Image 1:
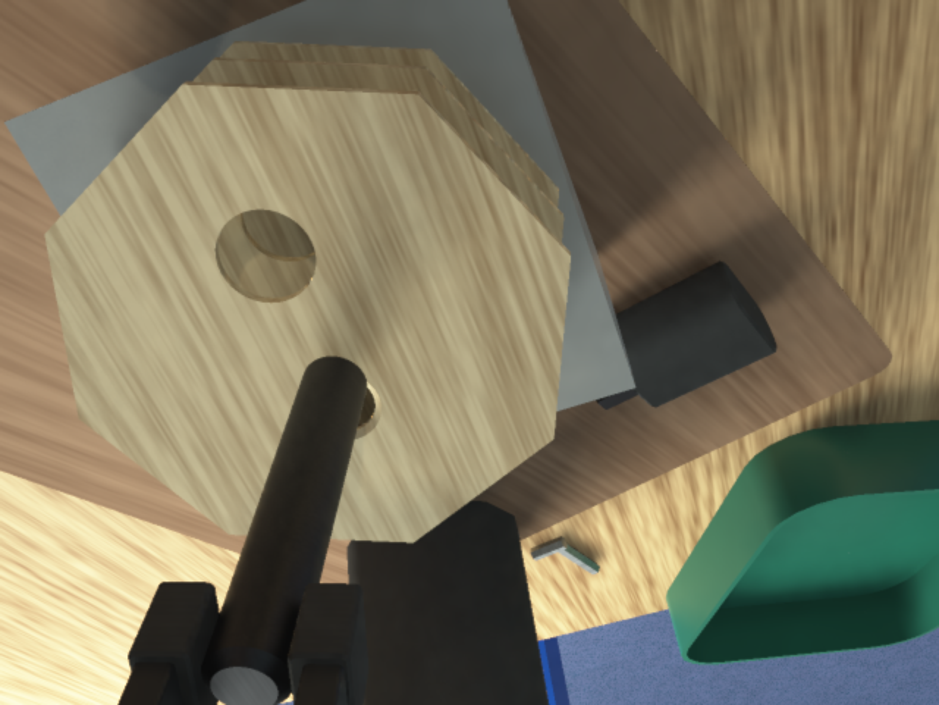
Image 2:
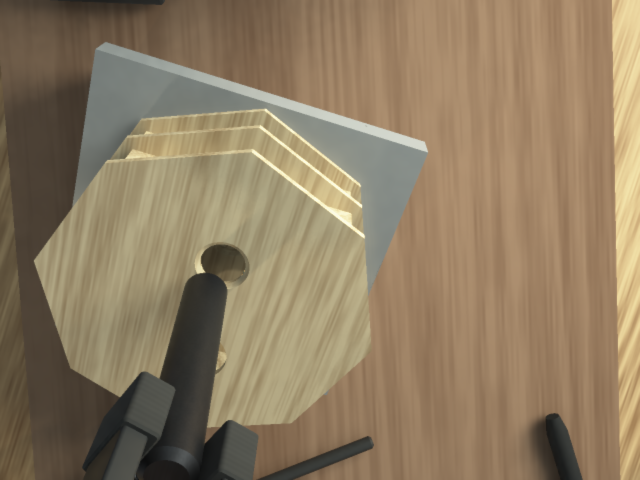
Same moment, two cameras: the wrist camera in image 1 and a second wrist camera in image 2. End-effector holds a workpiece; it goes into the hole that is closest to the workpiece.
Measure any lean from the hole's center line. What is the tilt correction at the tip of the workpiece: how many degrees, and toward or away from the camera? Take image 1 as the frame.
5° away from the camera
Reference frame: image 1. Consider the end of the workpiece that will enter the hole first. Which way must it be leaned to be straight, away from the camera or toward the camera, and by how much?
Away from the camera, 5°
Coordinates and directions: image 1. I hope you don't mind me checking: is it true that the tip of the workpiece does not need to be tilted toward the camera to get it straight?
Yes
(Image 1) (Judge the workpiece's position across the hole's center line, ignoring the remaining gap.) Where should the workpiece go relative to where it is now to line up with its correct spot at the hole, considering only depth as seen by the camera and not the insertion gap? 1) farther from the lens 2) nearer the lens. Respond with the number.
1
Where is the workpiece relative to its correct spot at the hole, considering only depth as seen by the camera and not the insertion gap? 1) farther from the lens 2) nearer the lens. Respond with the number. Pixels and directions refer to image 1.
2
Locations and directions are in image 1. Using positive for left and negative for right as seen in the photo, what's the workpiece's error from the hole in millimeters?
+3 mm
